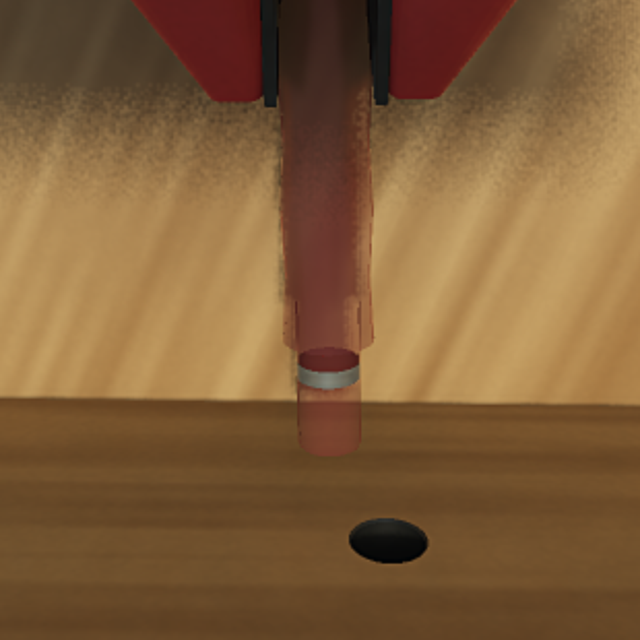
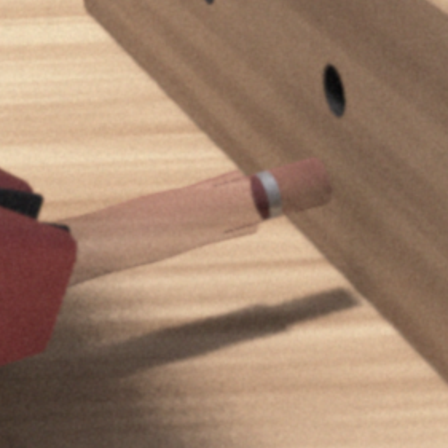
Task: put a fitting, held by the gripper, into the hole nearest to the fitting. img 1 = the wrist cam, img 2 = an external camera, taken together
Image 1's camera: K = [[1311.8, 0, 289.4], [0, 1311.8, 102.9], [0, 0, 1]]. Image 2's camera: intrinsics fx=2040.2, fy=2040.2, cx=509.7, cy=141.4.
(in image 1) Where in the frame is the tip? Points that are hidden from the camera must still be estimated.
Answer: (329, 442)
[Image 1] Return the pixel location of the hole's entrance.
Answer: (388, 540)
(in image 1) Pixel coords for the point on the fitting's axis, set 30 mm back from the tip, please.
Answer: (324, 79)
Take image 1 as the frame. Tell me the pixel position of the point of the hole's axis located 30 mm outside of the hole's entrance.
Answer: (401, 161)
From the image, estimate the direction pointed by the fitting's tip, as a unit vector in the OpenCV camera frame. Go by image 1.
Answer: [0.02, 0.98, 0.21]
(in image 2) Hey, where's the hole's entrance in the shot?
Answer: (334, 90)
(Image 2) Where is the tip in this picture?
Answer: (321, 180)
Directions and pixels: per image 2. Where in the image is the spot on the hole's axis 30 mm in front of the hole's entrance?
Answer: (63, 146)
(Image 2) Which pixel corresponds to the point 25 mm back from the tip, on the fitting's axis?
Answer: (99, 243)
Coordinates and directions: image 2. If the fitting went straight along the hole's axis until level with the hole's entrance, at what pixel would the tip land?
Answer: (353, 173)
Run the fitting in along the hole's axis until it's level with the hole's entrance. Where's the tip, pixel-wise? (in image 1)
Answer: (328, 483)
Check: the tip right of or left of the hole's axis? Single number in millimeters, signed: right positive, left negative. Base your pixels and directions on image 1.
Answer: -4.8
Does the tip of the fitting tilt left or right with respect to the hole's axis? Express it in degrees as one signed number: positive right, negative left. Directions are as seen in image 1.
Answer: 2
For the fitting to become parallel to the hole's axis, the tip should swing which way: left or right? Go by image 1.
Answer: left
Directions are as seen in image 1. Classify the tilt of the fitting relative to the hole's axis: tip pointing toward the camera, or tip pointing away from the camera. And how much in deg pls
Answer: toward, 2 deg
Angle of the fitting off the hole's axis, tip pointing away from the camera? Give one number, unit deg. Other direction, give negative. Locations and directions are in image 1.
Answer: -2
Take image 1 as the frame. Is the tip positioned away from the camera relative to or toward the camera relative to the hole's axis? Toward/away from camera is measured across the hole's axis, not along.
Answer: away
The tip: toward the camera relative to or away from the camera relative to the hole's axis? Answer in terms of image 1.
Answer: away
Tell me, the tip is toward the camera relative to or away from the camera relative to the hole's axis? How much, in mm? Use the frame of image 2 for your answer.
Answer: toward, 0.3 mm
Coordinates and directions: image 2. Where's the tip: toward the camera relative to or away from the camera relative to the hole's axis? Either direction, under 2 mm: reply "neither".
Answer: neither
